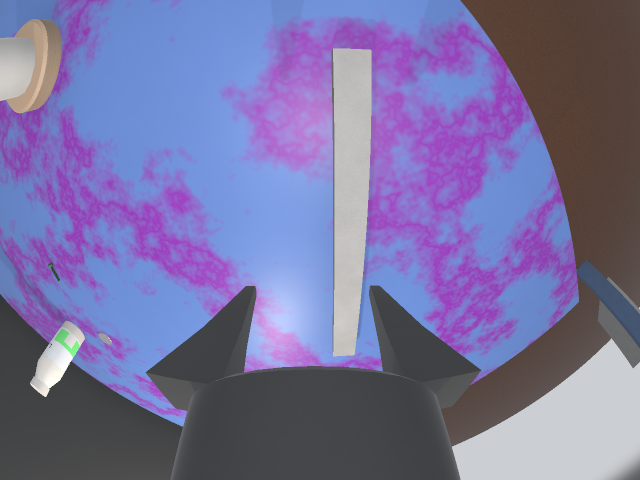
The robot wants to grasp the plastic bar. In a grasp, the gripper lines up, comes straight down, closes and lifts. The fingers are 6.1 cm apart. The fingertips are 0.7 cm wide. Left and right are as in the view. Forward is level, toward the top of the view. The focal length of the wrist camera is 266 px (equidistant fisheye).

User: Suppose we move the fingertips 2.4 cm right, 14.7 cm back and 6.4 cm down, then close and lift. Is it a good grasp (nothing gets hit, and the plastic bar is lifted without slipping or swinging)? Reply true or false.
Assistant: false

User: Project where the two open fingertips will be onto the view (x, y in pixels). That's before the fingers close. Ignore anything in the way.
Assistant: (308, 353) and (365, 351)

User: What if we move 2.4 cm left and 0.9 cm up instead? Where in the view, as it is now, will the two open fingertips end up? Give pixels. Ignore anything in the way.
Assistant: (210, 299) and (326, 302)

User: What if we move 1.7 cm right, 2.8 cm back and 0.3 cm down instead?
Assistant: (291, 321) and (390, 319)

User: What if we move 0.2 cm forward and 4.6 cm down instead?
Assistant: (267, 242) and (357, 242)

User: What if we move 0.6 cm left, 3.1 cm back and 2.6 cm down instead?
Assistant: (259, 299) and (348, 300)
